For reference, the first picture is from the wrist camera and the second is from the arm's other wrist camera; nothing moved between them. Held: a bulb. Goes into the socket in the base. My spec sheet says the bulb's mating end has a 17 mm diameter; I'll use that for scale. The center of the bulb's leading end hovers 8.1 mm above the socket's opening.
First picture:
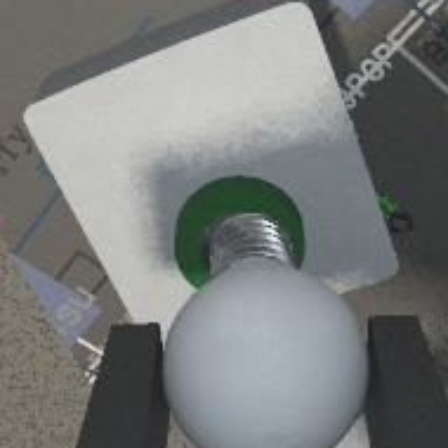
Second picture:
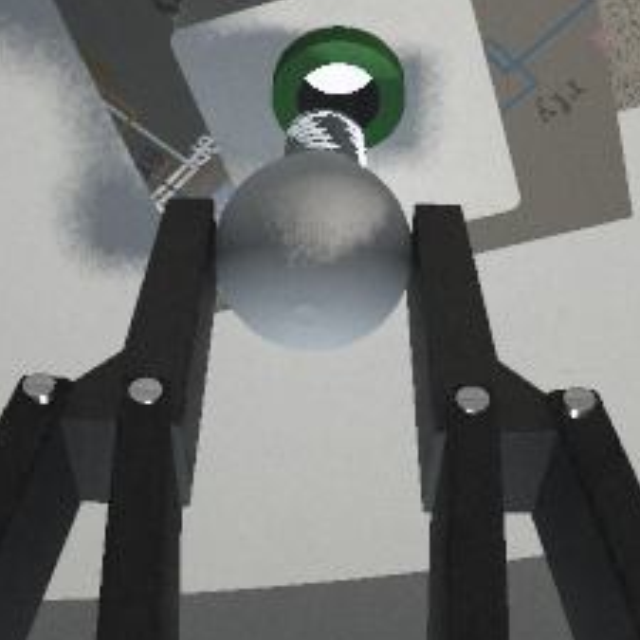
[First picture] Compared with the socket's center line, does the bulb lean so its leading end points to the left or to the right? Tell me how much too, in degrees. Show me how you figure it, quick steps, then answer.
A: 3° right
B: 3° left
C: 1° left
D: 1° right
Leading end at (250, 246)
50 mm back along its center line: (271, 419)
If it were straight, that would be at (253, 407)
The difference has a component of 19.0 px to the right
At about 6.35 px/mm, that's 19.0 / 6.35 = 3.0 mm
Its rear end leans asin(3.0 / 50) = 3° that way, so its leading end points to the left
Final answer: B
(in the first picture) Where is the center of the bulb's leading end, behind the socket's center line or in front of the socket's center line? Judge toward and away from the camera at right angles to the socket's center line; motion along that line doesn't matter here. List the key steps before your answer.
The first picture: leading end at (250, 246), socket at (239, 248)
The second picture: leading end at (326, 141), socket at (338, 100)
Let g be the gap along the axis, d the offset away from the first picture's camera, and s the offset to the right in the first picture
s ≈ 2.2 mm
In the first picture it looks -0.5 mm out along the axis: 0.5 g + 0.87 d - 0.01 s = -0.5
In the second picture it looks 8.5 mm out along the axis: 0.53 g - 0.85 d - 0.06 s = 8.5
Solving: g = 8.0 mm, d = -5.2 mm
Final answer: In front
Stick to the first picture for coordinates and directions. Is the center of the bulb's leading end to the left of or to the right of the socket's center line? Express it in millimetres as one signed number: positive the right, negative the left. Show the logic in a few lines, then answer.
Leading end at (250, 246), socket at (239, 248)
Gap along the axis ≈ 8.1 mm
Pushed straight in, it lands at (249, 227)
Its miss has a component of 10.3 px to the right
Scale that way ≈ 4.68 px/mm
Offset = 10.3 / 4.68 = 2.2 mm
Final answer: 2.2
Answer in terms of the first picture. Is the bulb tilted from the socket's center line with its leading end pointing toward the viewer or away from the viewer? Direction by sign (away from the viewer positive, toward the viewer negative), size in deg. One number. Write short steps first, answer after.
If it were straight, the bulb would be seen about 30° from end-on
It's seen about 33° from end-on
Its rear end leans 33 - 30 = 3° away from the viewer, so its leading end points toward the viewer
Final answer: -3
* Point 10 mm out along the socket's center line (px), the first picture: (239, 273)
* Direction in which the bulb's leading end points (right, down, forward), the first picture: [-0.05, -0.67, 0.74]
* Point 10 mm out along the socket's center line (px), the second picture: (338, 126)
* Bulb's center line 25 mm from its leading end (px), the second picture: (318, 210)
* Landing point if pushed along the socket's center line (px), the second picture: (326, 120)
